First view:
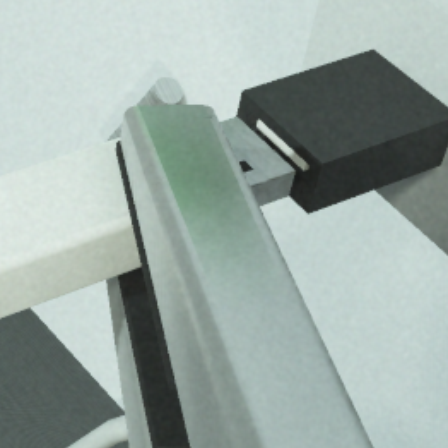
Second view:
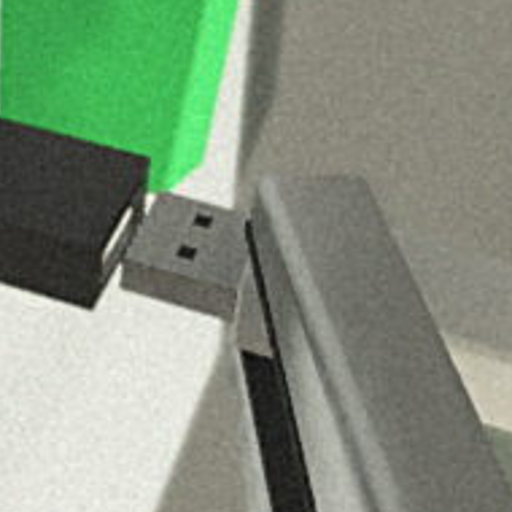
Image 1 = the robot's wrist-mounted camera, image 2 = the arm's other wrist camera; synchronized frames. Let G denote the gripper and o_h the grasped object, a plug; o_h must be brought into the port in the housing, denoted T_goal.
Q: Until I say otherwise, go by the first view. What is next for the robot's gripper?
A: It's lined up and straight, so guide it straight in.
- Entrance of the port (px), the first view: (274, 151)
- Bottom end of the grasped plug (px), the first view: (263, 155)
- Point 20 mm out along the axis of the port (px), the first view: (144, 195)
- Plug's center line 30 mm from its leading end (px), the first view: (63, 223)
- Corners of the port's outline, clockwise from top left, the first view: (248, 109), (309, 165), (301, 194), (241, 137)
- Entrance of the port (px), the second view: (122, 233)
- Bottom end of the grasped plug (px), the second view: (139, 238)
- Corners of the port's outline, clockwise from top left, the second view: (144, 180), (140, 216), (100, 288), (103, 251)
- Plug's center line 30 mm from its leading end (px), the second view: (434, 323)
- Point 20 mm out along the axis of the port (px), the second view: (314, 288)
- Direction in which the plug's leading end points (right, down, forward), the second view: [-0.91, -0.26, 0.31]
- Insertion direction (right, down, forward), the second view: [-0.92, -0.26, 0.31]
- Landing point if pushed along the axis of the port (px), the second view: (122, 233)
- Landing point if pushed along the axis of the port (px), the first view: (274, 151)

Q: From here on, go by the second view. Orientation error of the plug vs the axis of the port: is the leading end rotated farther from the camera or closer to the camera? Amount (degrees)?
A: 0°
